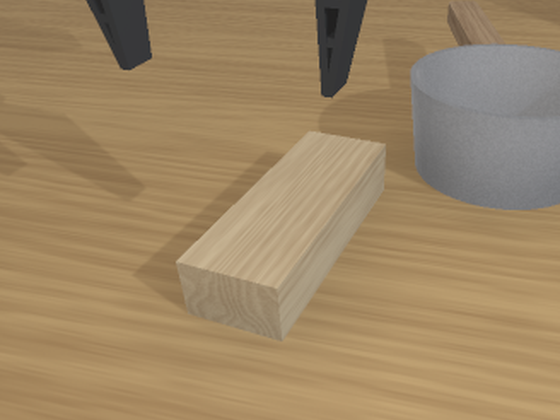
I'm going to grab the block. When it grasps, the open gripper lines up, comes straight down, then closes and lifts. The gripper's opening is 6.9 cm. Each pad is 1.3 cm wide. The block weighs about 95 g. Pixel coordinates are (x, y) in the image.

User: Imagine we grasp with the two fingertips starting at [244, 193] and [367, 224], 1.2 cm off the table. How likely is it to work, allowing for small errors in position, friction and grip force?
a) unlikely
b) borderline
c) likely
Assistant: c
